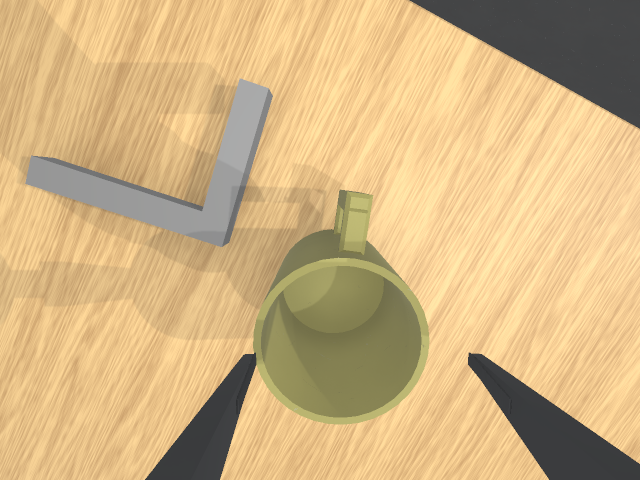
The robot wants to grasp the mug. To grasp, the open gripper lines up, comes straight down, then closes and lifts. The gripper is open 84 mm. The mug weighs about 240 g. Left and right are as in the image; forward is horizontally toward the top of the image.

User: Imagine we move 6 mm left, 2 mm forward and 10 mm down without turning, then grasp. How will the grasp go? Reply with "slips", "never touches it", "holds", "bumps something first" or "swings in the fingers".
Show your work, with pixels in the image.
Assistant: Open fingertips: (245, 342) and (444, 342)
Their height above the table: 107 mm
Way in: clear.
Between the pads: nothing. They close 7 mm short of it.
Answer: never touches it

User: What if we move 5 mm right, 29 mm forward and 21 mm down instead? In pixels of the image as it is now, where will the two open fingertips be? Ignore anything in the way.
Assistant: (274, 275) and (464, 274)

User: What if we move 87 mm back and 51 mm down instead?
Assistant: (275, 459) and (422, 458)
